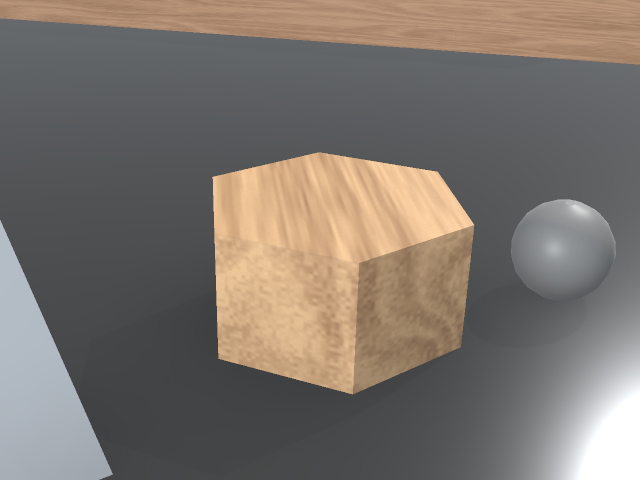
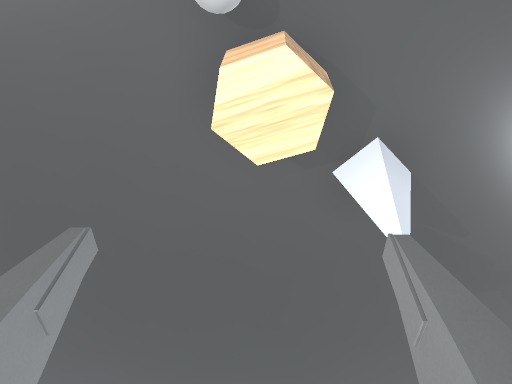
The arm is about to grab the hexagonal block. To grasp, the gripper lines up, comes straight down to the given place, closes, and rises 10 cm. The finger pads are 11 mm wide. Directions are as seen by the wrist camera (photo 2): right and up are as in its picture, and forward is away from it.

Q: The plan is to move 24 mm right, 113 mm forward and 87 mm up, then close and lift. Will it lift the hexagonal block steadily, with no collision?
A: Yes

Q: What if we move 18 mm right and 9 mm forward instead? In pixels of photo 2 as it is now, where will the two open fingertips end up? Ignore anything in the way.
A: [153, 235] and [424, 241]

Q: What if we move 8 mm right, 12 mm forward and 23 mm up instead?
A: [131, 173] and [396, 177]

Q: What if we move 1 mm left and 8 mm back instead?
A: [80, 241] and [390, 248]

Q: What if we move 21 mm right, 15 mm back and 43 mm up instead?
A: [142, 102] and [473, 105]

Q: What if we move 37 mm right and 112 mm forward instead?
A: [226, 216] and [382, 220]

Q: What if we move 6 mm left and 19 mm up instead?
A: [78, 184] and [367, 189]
